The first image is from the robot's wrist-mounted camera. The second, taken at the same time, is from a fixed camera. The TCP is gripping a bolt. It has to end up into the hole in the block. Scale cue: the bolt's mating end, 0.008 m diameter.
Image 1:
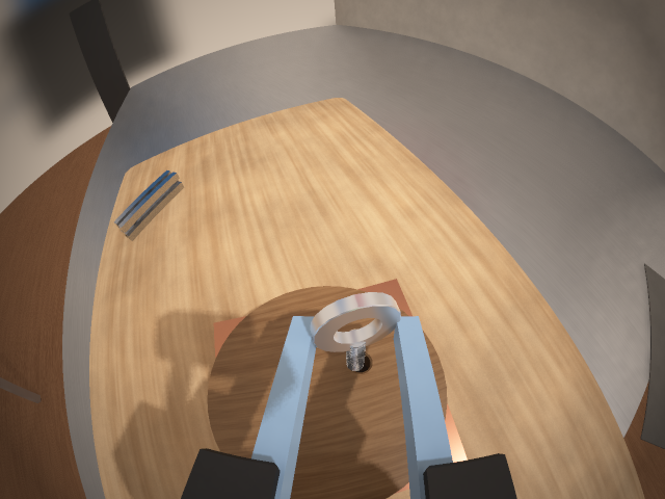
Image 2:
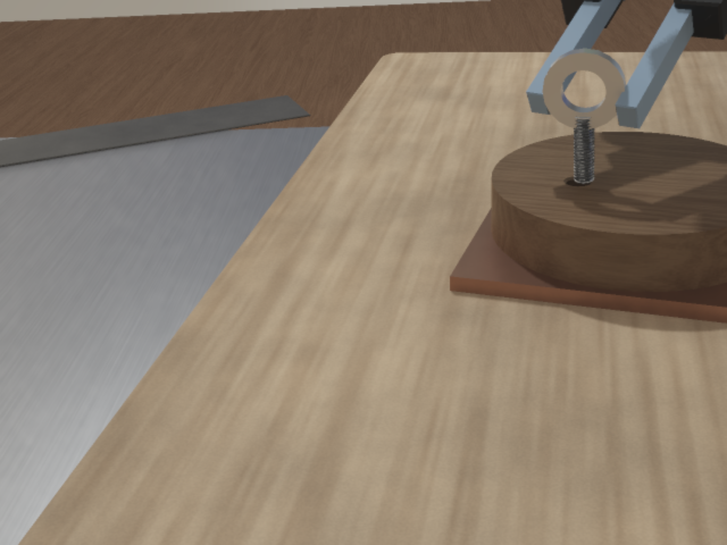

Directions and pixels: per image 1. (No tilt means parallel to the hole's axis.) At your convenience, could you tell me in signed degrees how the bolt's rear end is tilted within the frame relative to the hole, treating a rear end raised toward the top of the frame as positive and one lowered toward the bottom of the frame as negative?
+6°
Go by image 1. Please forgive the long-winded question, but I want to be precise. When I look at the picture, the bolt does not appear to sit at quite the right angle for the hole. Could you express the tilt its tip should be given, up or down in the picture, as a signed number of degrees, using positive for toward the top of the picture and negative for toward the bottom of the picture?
+6°
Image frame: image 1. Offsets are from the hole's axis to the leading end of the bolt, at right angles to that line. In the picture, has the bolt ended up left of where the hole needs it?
Yes
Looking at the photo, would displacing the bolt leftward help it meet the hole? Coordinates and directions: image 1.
No
